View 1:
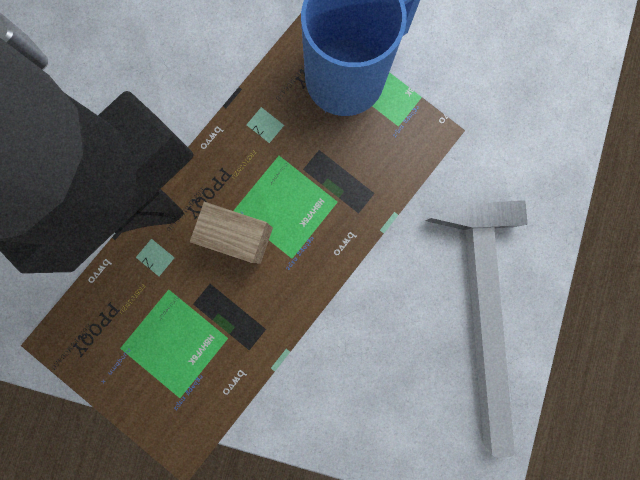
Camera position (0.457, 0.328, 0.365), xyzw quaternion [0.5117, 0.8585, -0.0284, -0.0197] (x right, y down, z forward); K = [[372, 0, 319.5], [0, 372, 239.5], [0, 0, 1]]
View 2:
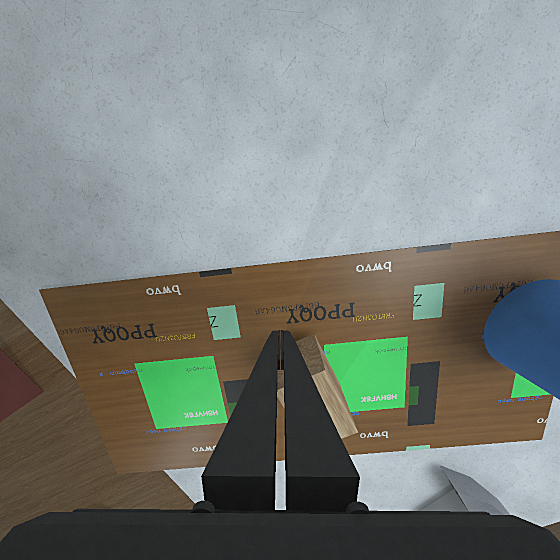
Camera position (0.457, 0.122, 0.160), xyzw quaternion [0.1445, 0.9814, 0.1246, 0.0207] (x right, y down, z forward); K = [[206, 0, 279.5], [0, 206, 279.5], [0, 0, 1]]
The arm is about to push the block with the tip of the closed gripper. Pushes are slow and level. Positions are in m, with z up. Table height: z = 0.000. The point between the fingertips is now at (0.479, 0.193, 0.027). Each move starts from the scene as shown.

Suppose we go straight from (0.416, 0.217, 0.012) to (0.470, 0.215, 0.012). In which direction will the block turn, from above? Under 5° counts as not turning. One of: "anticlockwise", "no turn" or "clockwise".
anticlockwise

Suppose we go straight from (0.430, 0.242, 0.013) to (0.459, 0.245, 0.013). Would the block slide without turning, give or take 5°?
Yes

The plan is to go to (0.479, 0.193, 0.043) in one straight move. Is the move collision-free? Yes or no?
Yes
